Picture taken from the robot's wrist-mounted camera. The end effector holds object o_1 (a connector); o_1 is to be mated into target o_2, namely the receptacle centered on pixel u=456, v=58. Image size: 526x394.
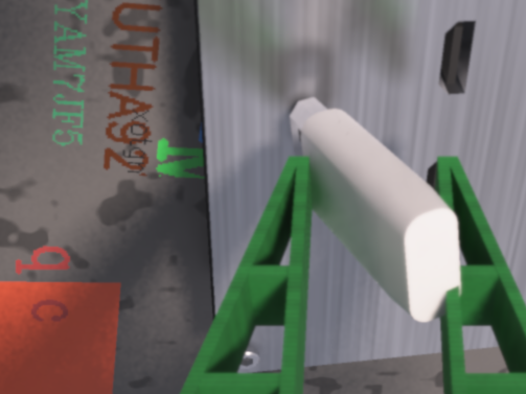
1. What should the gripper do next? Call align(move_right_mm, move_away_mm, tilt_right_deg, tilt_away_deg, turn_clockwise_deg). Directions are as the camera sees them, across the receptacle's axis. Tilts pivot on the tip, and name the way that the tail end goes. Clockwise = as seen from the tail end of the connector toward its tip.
align(26.9, -5.2, -19, 9, 4)
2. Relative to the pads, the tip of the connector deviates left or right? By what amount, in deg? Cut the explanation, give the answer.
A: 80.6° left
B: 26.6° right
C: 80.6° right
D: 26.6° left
D
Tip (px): [305, 138]
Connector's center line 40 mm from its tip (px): [426, 259]
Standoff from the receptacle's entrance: 2.2 mm
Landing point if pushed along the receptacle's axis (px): [303, 130]
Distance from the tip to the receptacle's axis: 27.4 mm
